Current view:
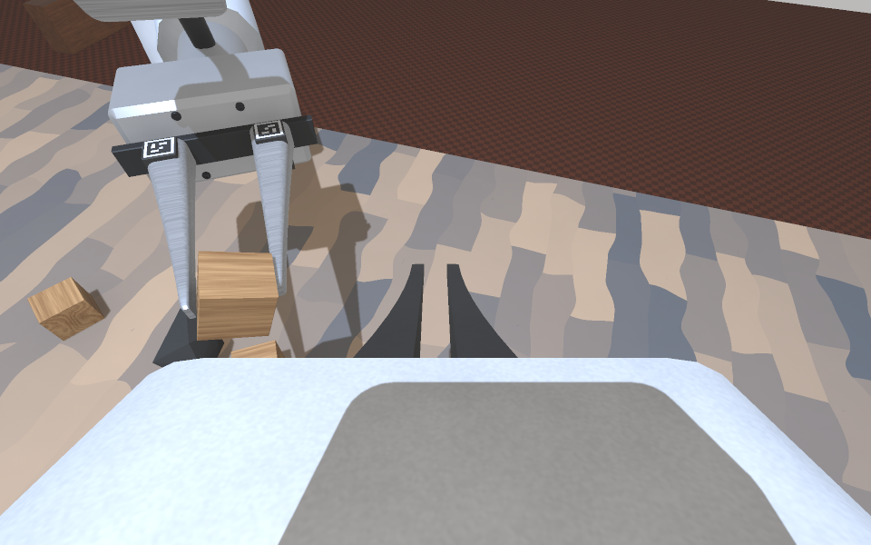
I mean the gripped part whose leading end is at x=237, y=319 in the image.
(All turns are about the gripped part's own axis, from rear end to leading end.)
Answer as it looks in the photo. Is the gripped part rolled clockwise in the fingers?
yes
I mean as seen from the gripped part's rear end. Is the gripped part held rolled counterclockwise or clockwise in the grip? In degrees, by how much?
counterclockwise, 23°
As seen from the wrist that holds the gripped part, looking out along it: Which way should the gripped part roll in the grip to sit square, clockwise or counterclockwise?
clockwise
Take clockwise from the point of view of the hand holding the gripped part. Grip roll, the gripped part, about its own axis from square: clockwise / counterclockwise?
counterclockwise
